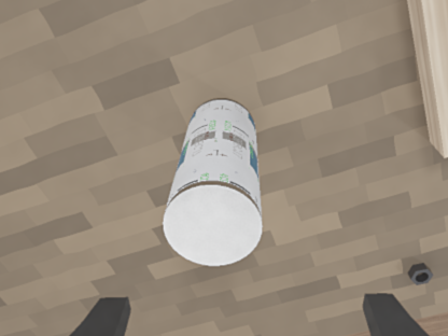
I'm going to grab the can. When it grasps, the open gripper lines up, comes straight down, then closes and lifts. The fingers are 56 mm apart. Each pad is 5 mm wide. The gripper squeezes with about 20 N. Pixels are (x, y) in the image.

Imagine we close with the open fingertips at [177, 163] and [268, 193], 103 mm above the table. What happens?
It's held firmly, and lifts cleanly.
